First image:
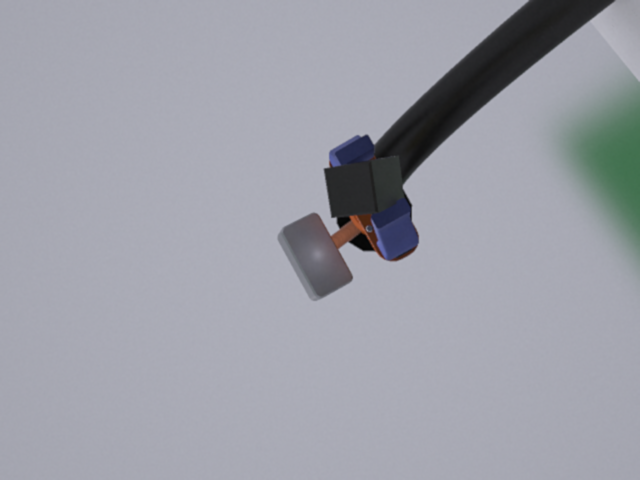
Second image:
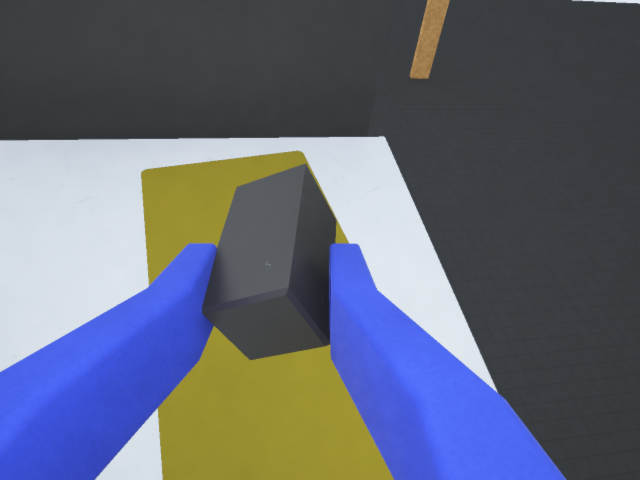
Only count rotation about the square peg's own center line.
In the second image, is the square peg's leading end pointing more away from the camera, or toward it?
away

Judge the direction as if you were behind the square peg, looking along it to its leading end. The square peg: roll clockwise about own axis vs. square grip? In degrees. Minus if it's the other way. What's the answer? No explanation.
-24

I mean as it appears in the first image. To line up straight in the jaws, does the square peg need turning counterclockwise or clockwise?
counterclockwise
